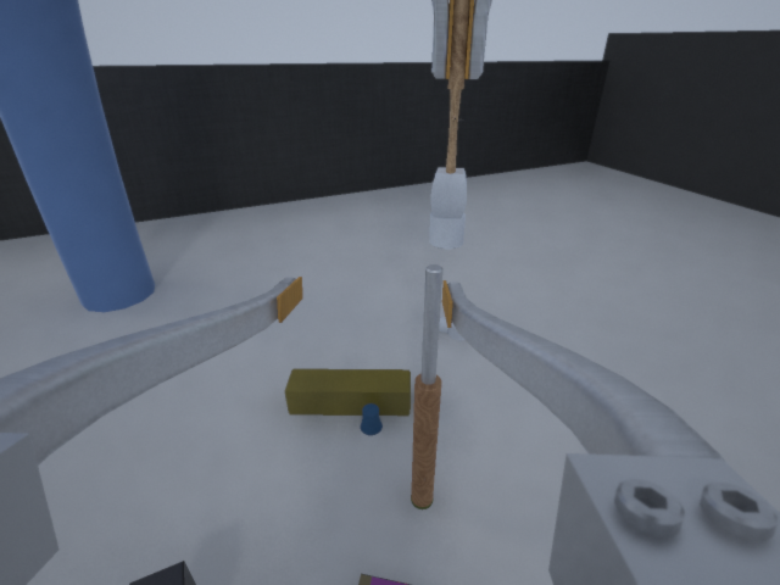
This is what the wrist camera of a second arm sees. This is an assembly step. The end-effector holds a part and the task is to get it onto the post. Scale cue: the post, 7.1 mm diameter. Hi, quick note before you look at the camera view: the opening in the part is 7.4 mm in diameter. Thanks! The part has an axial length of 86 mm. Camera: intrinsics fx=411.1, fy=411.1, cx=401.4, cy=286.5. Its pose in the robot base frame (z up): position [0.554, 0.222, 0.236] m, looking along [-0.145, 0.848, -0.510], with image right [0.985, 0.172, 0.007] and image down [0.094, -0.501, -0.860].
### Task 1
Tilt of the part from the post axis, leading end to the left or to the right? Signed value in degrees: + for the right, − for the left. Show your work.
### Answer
Leading end at (446, 242)
50 mm back along its center line: (454, 110)
If it were straight, that would be at (455, 111)
The difference has a component of 0.6 px to the left
At about 2.86 px/mm, that's 0.6 / 2.86 = 0.2 mm
Its top leans asin(0.2 / 50) = 0° that way
Answer: 0
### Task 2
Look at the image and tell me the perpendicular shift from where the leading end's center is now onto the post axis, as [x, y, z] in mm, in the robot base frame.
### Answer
[-3.6, -7.9, 0.0]
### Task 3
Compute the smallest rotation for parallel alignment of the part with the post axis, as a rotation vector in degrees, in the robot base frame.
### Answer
[3, 0, 0]
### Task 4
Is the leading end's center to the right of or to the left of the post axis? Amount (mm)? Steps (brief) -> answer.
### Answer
Leading end at (446, 242), post at (434, 267)
Gap along the axis ≈ 7.7 mm
Pushed straight on, it lands at (445, 259)
Its miss has a component of 10.1 px to the right
Scale that way ≈ 2.43 px/mm
Offset = 10.1 / 2.43 = 4.2 mm
Answer: Right, 4.2 mm
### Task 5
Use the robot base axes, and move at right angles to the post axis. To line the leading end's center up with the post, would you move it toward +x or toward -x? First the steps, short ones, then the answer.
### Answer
Move to the right ≈ -4.2 mm, along [1.00, 0.07, 0.00]
Move further from the camera ≈ -7.7 mm, along [-0.07, 1.00, 0.00]
x: -4.2 × 1.0 + -7.7 × -0.07 = -3.7 mm
Answer: -x
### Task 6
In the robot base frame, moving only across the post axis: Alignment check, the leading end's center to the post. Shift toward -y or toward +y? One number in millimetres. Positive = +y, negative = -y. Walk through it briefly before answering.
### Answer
Move to the right ≈ -4.2 mm, along [1.00, 0.07, 0.00]
Move further from the camera ≈ -7.7 mm, along [-0.07, 1.00, 0.00]
y: -4.2 × 0.07 + -7.7 × 1.0 = -8.0 mm
Answer: -8.0
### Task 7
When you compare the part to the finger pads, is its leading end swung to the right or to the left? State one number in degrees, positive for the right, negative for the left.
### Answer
0
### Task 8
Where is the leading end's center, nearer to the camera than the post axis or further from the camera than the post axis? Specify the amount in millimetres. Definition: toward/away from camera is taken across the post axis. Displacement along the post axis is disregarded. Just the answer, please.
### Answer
Further, 7.7 mm
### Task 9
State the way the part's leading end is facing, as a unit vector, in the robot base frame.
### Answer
[0.01, -0.05, -1.00]
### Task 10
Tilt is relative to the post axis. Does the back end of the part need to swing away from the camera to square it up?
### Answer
No
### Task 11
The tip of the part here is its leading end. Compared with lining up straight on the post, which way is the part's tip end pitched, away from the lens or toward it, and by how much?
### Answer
Toward the lens, 3°
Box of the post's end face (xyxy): [427, 264, 441, 270]
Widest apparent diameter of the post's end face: 14 px
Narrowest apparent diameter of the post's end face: 6 px
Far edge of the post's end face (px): (434, 264)
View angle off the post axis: 62 degrees
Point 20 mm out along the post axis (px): (436, 221)
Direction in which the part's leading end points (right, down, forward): [-0.01, 0.89, 0.46]
